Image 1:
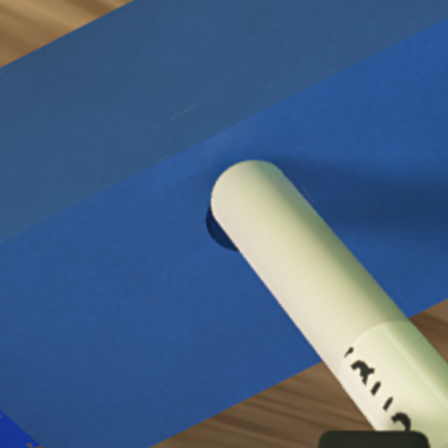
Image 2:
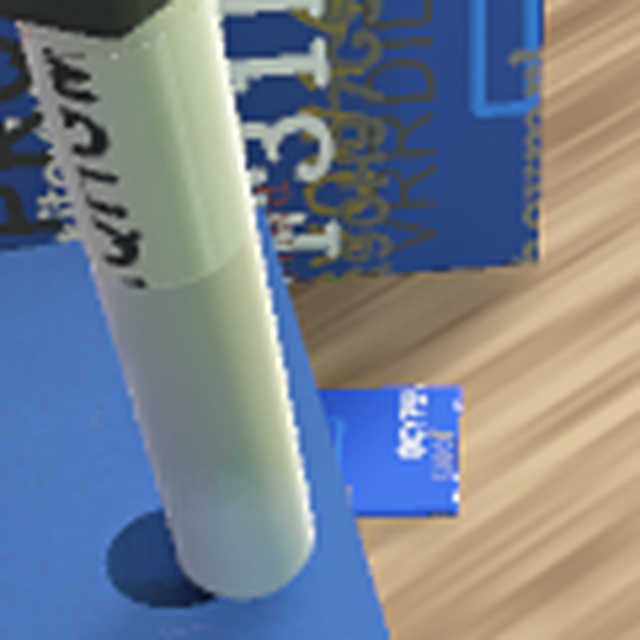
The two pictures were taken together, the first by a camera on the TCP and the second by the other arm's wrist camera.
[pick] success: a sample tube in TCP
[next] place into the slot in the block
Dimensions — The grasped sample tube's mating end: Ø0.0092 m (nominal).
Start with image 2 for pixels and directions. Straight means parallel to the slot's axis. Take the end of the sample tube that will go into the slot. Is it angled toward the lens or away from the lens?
Away from the lens
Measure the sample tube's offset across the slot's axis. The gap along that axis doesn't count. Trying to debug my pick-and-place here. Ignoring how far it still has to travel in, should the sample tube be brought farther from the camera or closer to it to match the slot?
Farther
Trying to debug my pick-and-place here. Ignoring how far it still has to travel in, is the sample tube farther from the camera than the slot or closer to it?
Closer
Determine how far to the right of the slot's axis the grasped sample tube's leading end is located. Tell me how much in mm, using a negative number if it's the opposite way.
4.5
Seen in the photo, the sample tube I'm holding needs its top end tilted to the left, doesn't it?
No
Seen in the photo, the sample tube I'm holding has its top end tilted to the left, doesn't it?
Yes
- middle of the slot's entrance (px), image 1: (250, 217)
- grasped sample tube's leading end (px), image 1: (245, 191)
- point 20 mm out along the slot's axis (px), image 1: (283, 329)
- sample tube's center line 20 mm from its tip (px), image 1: (325, 290)
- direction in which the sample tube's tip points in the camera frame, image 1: [-0.55, -0.60, 0.59]
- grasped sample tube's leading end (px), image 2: (247, 546)
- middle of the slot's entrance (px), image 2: (180, 555)
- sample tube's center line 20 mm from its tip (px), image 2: (201, 360)
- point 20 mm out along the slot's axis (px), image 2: (143, 314)
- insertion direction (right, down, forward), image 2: [0.10, 0.68, 0.72]
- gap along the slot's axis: 1.2 mm
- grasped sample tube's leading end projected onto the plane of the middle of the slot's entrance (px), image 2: (248, 559)
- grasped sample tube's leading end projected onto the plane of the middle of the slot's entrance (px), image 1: (244, 185)
